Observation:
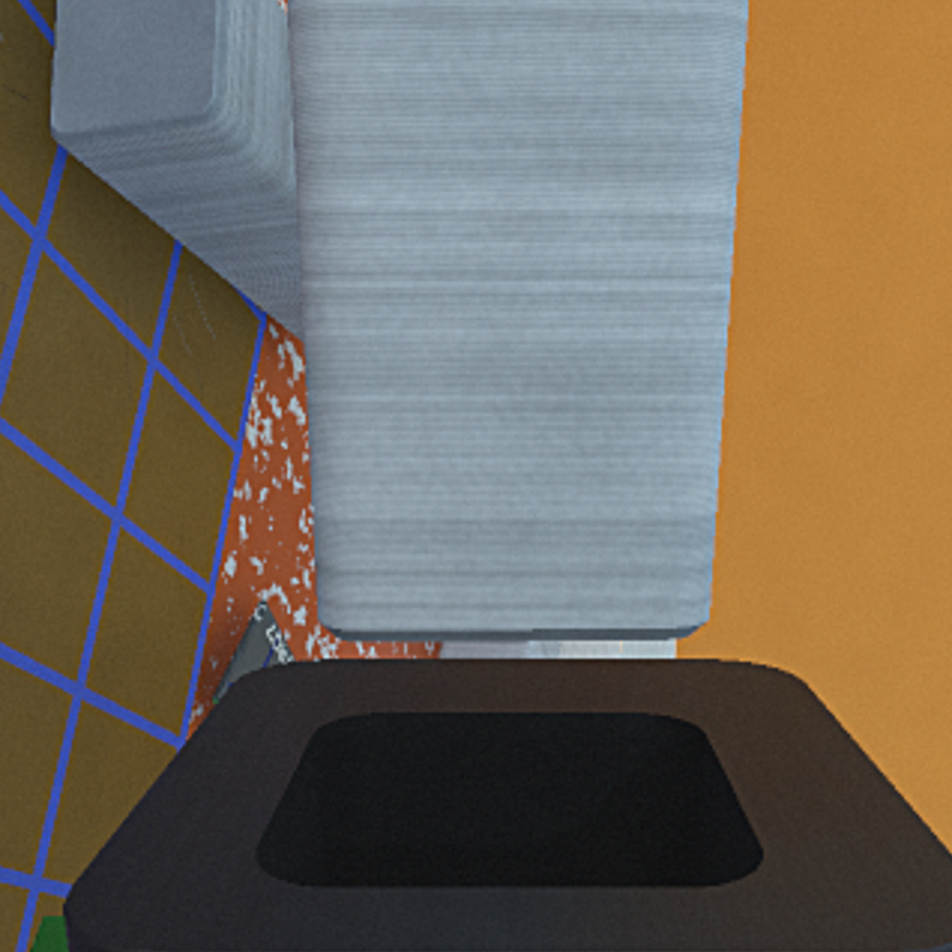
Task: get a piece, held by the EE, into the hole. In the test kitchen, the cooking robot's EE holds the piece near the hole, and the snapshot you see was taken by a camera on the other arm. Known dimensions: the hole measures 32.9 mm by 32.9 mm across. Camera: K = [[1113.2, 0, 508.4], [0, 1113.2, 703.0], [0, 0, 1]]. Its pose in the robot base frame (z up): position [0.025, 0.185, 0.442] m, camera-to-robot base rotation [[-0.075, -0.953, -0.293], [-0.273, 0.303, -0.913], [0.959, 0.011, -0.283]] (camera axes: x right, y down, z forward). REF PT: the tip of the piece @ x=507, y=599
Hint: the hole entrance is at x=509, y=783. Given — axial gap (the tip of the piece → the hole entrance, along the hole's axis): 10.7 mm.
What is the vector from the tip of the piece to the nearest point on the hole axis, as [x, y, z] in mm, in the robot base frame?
[-0.3, 13.4, 4.0]
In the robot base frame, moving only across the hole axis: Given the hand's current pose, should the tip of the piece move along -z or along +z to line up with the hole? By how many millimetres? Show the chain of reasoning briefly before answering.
Move right ≈ 0.2 mm, along [-0.08, -0.27, 0.96]
Move to the far side ≈ -14.0 mm, along [0.02, -0.96, -0.27]
z: 0.2 × 0.96 + -14.0 × -0.27 = 4.0 mm
Final answer: 4.0 mm +z
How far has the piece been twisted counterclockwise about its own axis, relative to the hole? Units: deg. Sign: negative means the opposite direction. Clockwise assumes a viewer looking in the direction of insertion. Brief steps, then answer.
Across its tip, its midline runs from x=347, y=601 to x=664, y=598
Matched to the hole, that would run from x=348, y=599 to x=665, y=600
So it's rolled about 3° counterclockwise
Final answer: 3
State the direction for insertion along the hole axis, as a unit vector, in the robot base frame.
[-1.00, 0.00, -0.08]
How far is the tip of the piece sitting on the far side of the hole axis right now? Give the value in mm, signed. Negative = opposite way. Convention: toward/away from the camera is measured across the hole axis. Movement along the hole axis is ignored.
14.0
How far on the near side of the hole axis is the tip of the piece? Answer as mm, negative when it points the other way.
-14.0
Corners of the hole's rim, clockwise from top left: x=323, y=712, x=695, y=712, x=782, y=888, x=237, y=888
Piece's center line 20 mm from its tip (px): x=508, y=347
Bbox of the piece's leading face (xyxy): [331, 567, 698, 643]
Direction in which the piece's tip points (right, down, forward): [-0.01, 0.95, 0.32]
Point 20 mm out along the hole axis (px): x=509, y=513
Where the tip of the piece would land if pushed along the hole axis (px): x=507, y=721
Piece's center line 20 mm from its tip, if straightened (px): x=507, y=347
